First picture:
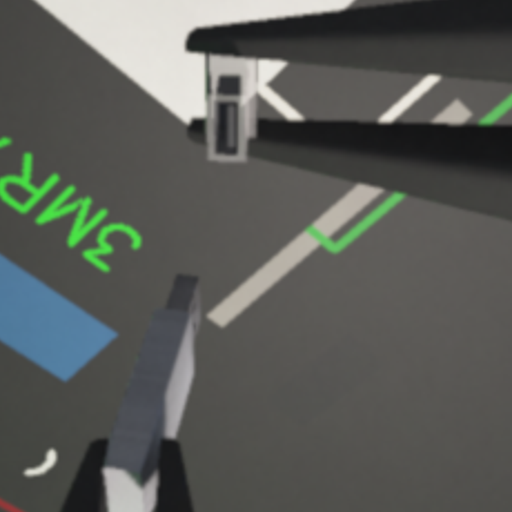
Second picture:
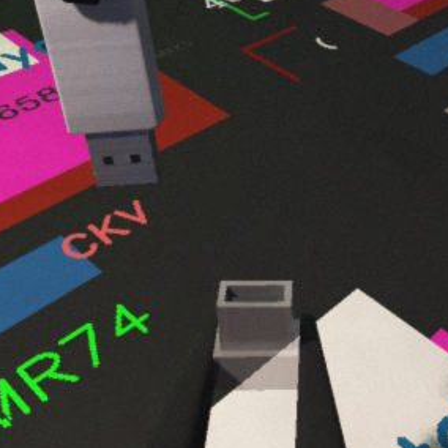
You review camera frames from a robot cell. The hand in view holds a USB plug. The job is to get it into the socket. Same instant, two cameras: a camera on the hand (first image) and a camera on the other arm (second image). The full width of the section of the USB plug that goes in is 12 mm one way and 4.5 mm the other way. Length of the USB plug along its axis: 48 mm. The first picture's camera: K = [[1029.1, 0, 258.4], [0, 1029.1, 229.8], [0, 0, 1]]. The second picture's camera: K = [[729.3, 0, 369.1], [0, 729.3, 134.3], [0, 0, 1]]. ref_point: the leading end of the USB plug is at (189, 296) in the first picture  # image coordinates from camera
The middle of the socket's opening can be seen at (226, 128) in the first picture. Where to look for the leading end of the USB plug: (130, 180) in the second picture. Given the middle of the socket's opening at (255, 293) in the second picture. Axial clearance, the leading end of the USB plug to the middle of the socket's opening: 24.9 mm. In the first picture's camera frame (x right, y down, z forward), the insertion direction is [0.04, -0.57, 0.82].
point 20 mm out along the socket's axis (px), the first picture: (219, 181)
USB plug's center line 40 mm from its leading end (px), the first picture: (136, 459)
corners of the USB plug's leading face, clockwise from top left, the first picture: (176, 272), (199, 275), (200, 319), (178, 316)
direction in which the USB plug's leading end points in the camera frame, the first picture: [0.17, -0.64, 0.75]
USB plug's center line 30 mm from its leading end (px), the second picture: (98, 34)
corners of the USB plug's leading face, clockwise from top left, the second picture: (103, 177), (163, 173), (158, 183), (97, 188)
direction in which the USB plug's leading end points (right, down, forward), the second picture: [0.06, 0.91, 0.41]
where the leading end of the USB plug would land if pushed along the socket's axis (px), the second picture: (145, 275)
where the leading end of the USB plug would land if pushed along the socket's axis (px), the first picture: (199, 224)
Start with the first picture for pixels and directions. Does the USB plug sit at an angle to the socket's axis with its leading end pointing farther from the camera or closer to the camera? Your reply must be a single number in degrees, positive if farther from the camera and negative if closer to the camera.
-6.4
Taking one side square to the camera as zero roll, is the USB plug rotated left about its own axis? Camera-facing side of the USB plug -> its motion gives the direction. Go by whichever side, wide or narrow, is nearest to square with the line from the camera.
yes
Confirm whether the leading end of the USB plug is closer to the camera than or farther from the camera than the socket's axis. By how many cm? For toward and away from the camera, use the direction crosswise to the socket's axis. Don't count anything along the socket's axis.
farther, 2.5 cm
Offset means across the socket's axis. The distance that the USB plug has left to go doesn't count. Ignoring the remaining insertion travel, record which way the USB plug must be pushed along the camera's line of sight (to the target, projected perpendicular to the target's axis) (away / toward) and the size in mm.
Toward, 25 mm
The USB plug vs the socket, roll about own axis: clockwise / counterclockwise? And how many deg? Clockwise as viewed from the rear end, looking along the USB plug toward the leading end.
clockwise, 0.9 degrees
